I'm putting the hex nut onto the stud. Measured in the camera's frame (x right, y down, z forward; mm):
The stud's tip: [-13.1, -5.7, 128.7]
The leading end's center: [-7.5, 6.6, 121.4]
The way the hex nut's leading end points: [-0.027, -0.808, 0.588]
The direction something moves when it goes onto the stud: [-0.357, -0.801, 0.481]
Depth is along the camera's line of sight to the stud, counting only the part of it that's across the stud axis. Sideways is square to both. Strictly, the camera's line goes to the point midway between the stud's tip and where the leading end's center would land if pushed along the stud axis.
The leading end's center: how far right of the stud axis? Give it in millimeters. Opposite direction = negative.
0.1
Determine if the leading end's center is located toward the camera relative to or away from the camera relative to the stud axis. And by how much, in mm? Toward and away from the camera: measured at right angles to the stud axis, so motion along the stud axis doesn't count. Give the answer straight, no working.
0.1 mm away
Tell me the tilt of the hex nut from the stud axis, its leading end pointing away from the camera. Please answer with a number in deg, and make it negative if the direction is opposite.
8
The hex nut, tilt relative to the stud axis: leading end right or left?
Right
